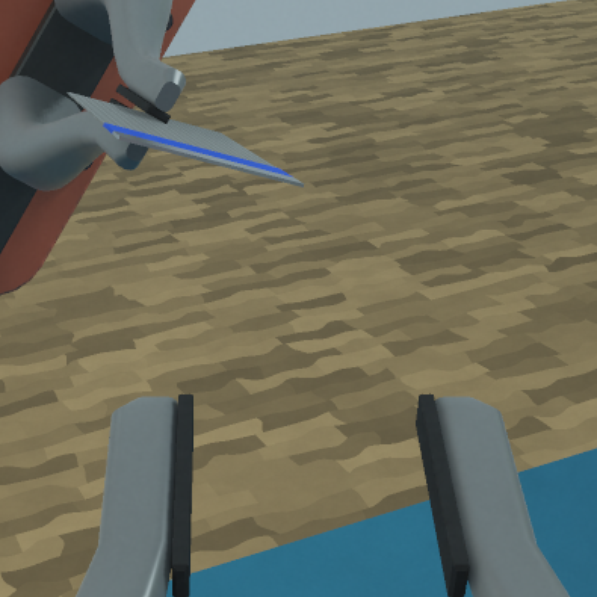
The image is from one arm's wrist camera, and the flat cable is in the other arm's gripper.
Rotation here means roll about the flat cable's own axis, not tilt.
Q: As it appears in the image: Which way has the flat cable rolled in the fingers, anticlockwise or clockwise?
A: Anticlockwise
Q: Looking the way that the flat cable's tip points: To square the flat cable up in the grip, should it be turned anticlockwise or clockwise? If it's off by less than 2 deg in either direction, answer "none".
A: Anticlockwise
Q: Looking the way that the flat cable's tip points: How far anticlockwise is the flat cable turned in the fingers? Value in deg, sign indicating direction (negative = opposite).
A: -14
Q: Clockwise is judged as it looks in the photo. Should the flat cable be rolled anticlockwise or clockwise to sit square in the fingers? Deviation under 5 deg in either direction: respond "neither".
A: Clockwise
